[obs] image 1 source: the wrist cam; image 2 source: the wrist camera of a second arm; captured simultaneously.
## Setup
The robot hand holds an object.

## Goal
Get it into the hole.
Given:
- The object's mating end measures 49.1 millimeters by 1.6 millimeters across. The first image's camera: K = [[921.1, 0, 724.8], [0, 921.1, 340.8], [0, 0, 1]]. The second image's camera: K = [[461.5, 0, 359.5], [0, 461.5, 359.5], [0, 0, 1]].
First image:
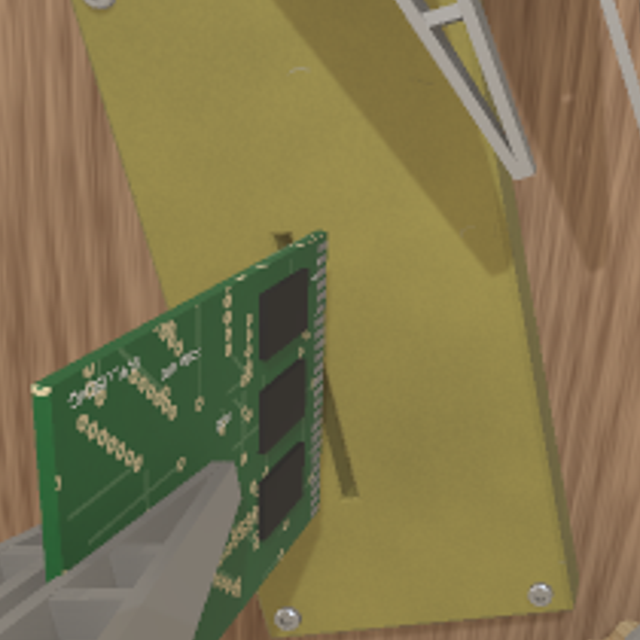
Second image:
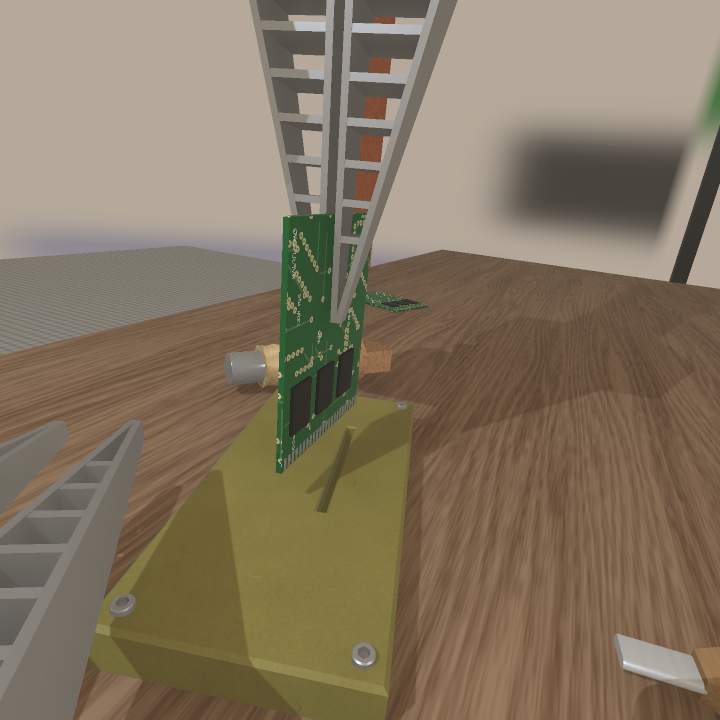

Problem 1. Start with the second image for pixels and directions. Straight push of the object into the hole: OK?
Not yet. Twist the object 15 degrees anticlockwise, as seen from its back end. Shift the object 6.2 mm to the right and 2.9 mm further from the camera. Then slide it straight in.
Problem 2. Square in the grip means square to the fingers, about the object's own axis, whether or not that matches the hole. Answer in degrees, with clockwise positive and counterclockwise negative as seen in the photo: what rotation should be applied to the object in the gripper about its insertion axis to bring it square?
-9°
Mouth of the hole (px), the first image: (317, 374)
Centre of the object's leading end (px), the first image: (318, 376)
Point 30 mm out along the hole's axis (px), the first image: (239, 452)
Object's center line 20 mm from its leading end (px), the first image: (264, 427)
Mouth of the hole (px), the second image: (338, 462)
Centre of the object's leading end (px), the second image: (321, 433)
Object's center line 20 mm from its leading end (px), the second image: (325, 374)
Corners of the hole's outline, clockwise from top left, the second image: (347, 426), (354, 427), (326, 511), (316, 510)
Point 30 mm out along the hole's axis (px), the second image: (346, 377)
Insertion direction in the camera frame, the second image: [-0.10, 0.94, 0.34]
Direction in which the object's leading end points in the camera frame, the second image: [-0.09, 0.93, 0.36]
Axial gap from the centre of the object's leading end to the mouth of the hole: 11.9 mm
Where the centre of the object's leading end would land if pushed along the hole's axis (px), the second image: (318, 466)
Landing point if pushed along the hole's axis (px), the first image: (344, 351)
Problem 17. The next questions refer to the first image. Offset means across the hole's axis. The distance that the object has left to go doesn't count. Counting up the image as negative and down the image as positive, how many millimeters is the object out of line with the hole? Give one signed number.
-4.4 mm
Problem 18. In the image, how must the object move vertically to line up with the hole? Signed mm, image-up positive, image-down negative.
-4.4 mm
